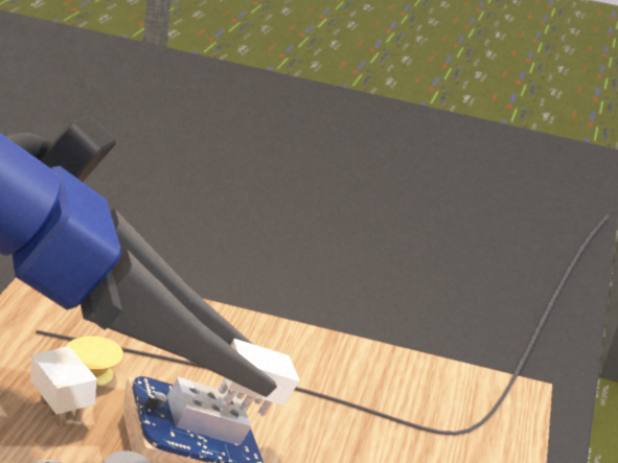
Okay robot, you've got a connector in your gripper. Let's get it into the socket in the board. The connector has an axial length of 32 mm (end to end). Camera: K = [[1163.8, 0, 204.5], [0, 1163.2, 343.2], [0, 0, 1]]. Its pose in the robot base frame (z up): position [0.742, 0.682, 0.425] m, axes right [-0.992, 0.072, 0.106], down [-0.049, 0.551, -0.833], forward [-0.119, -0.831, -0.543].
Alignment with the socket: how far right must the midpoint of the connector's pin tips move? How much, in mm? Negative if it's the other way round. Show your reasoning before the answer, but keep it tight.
Leading end at (241, 402), socket at (214, 401)
Gap along the axis ≈ 4.7 mm
Pushed straight in, it lands at (237, 409)
Its miss has a component of 24.0 px right
Scale that way ≈ 1.71 px/mm
Offset = 24.0 / 1.71 = 14.0 mm
Final answer: -14.0

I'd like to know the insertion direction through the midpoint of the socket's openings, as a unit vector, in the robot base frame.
[0.35, 0.04, -0.94]

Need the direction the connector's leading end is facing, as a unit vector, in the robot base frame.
[0.34, 0.04, -0.94]

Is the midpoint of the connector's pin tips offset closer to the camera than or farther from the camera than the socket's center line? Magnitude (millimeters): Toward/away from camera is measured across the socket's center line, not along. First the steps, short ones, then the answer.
Leading end at (241, 402), socket at (214, 401)
Gap along the axis ≈ 4.7 mm
Pushed straight in, it lands at (237, 409)
Its miss has a component of 5.3 px farther from the camera
Scale that way ≈ 0.8 px/mm
Offset = 5.3 / 0.8 = 6.6 mm
Final answer: 6.6 mm farther

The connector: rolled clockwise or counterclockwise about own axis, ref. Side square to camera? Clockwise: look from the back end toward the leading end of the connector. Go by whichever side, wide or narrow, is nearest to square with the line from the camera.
counterclockwise

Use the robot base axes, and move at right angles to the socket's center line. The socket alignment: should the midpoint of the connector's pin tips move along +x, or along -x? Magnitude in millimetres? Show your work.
Move right ≈ -14.0 mm, along [-0.87, 0.38, -0.31]
Move farther from the camera ≈ -6.6 mm, along [-0.34, -0.93, -0.17]
x: -14.0 × -0.87 + -6.6 × -0.34 = 14.4 mm
Final answer: 14.4 mm +x

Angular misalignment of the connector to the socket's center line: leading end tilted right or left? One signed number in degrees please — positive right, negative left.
0

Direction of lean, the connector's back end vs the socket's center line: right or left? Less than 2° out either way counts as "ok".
ok
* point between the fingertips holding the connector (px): (265, 375)
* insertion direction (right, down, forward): [-0.44, 0.79, 0.43]
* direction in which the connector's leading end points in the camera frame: [-0.43, 0.79, 0.44]
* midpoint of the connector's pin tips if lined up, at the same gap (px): (217, 395)
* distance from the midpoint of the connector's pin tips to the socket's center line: 15.5 mm
